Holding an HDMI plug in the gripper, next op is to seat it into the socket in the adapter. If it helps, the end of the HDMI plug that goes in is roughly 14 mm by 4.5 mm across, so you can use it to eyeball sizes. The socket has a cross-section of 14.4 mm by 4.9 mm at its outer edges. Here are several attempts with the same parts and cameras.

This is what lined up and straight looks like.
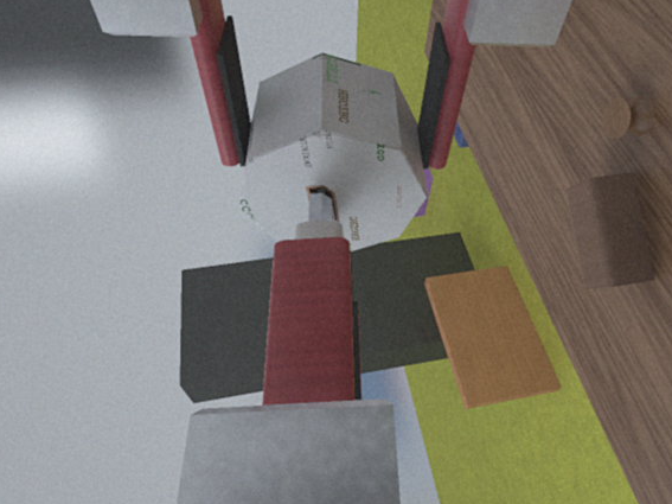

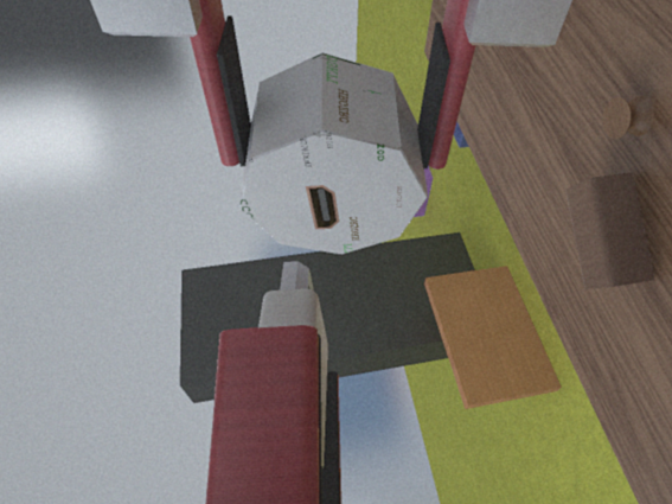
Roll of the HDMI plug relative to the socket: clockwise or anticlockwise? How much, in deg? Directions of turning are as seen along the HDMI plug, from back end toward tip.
0 degrees
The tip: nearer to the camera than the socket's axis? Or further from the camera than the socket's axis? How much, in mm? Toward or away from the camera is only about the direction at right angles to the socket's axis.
Nearer, 1 mm

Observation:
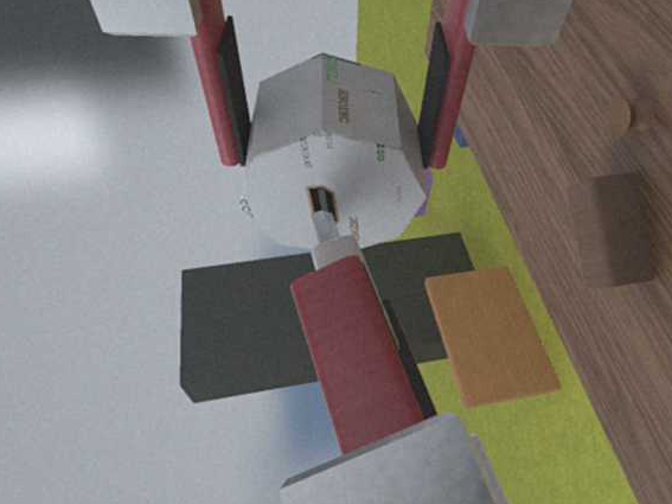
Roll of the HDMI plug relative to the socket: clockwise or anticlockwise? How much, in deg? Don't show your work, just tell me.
0 degrees
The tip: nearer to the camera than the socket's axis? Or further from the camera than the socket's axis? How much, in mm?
Further, 2 mm

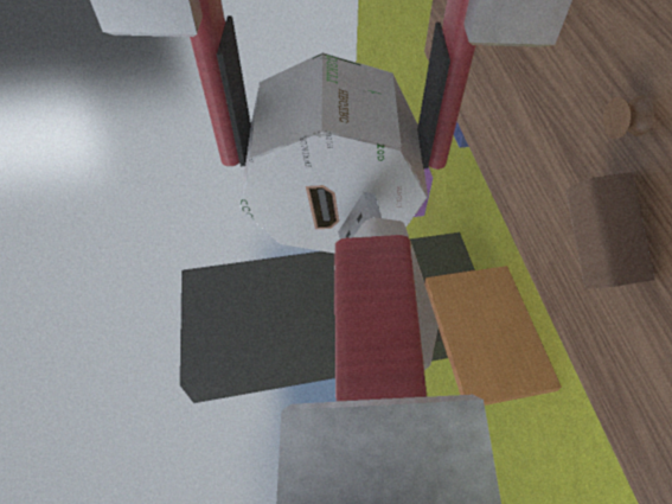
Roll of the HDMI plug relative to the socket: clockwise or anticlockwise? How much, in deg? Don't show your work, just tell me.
Clockwise, 29 degrees
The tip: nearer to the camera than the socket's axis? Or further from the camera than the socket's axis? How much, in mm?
0 mm

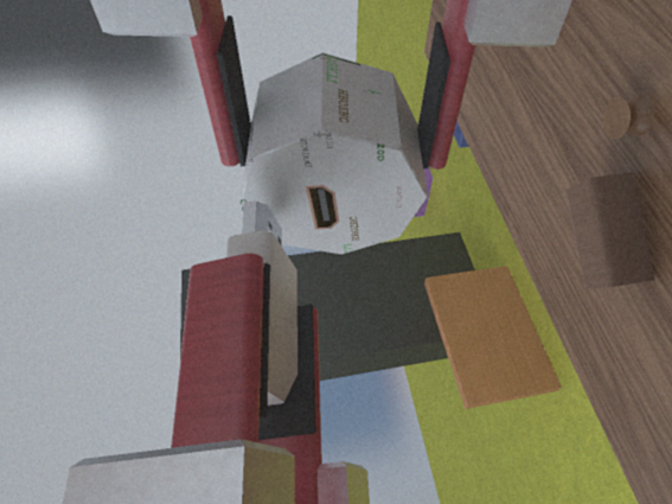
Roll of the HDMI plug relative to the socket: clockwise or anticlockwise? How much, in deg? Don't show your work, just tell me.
Anticlockwise, 7 degrees

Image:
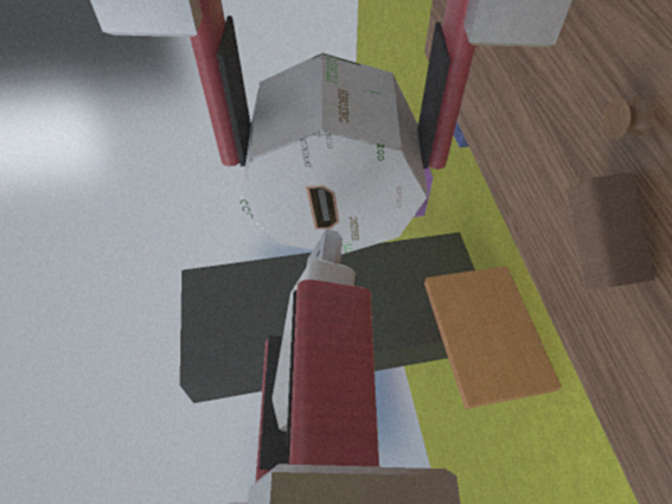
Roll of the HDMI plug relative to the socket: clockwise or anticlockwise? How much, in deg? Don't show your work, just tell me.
Clockwise, 24 degrees
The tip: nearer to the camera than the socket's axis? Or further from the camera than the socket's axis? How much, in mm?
Further, 3 mm

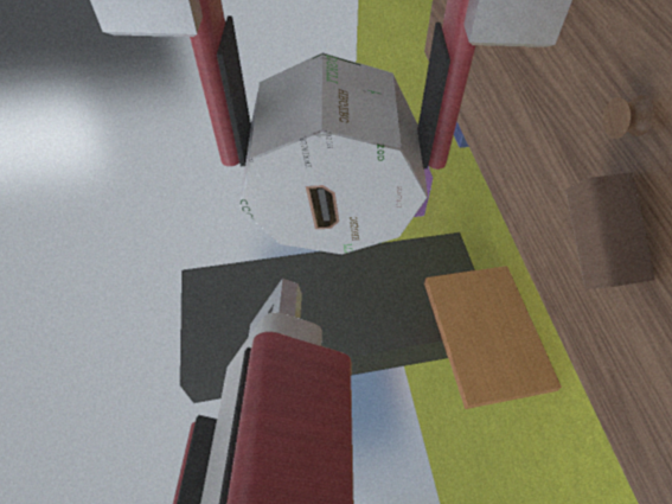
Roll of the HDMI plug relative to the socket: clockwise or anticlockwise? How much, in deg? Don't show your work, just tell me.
Clockwise, 34 degrees
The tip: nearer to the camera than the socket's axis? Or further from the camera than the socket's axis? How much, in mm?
Nearer, 9 mm
